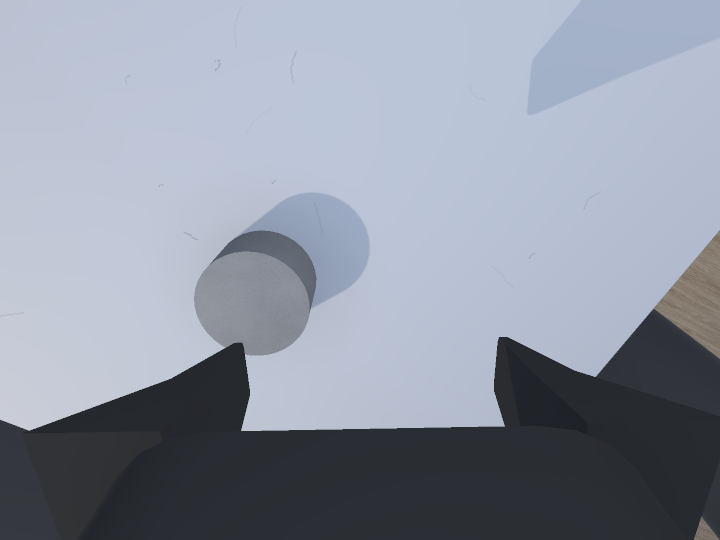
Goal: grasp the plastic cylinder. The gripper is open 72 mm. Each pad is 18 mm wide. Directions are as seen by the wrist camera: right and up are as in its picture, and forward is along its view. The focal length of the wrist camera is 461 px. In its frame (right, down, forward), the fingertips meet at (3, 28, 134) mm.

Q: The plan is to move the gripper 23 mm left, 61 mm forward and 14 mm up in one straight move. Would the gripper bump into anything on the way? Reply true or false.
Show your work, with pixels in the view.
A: Path of the gripper's tip: (370, 365) to (312, 302)
Height above the table: 108 mm to 47 mm
Nothing is in the way.
Answer: false

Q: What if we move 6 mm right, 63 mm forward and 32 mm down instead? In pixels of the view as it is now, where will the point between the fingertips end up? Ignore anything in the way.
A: (382, 411)

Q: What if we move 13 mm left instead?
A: (324, 365)
